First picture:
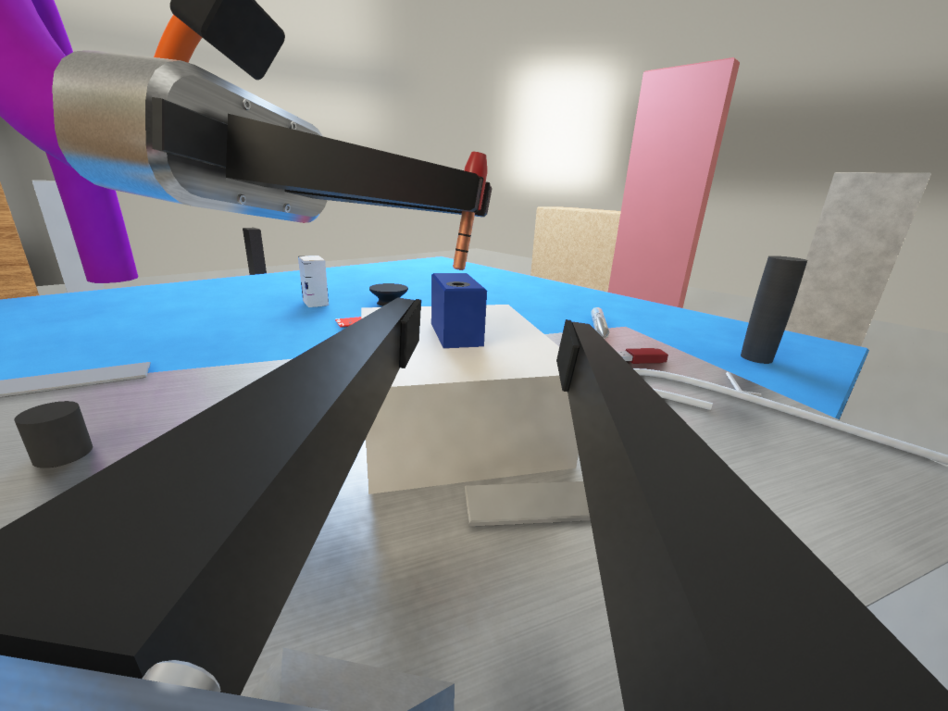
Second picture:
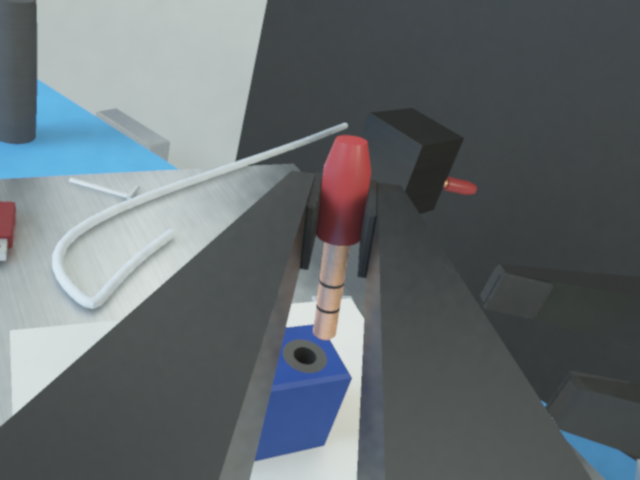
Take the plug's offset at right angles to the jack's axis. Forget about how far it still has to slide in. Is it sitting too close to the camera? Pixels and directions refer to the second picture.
No
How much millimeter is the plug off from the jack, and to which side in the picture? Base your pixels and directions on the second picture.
3.1 mm to the right
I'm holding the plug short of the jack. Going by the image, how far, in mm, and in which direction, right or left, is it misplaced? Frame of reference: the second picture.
3.1 mm, right
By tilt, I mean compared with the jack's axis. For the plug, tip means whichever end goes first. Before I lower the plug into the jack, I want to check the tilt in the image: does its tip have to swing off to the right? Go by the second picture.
No
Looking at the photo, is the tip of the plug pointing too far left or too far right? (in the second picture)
It's pointing too far right.
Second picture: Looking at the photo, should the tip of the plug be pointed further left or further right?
It should be pointed further left.
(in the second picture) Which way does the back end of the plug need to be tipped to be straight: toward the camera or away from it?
The back end needs to be tipped toward the camera.
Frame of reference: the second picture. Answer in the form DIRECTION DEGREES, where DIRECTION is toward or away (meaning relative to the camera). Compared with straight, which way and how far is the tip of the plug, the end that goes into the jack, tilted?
toward 5
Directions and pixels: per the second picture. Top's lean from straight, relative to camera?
5° away from the camera.
